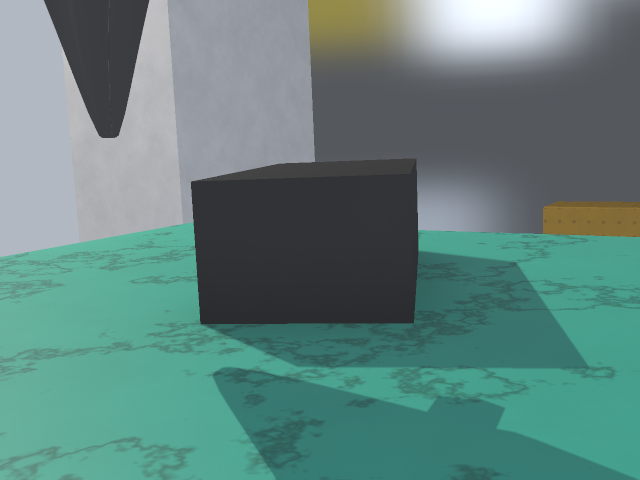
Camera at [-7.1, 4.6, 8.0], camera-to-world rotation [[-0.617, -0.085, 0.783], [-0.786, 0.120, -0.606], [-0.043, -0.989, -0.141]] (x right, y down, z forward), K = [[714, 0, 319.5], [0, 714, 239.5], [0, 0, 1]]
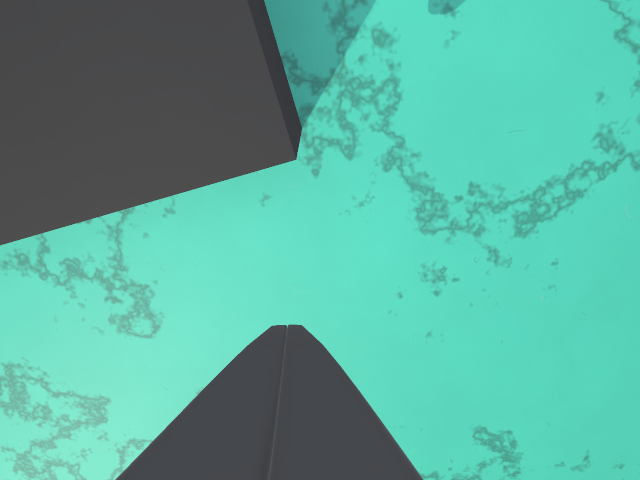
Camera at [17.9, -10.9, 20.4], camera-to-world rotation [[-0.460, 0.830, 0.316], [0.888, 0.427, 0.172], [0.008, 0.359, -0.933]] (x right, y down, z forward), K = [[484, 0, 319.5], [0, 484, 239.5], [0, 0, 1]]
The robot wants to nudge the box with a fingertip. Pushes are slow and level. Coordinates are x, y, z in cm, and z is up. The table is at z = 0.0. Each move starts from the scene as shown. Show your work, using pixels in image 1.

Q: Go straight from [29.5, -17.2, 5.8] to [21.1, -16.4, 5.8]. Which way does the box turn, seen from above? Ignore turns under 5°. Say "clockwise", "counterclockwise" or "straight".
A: Center of mass: [330, 224]
Path: [228, 180] to [303, 184]
Looking along the push, its line passes 3.6 cm right of the center of mass.
Pushing on the right turns it counterclockwise.
Answer: counterclockwise

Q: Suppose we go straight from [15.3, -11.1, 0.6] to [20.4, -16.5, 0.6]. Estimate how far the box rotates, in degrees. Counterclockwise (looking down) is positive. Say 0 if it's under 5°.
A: Center of mass: [330, 224]
Path: [290, 329] to [318, 289]
The line of the push goes through the center of mass.
That leaves almost no lever to turn it.
Answer: 0
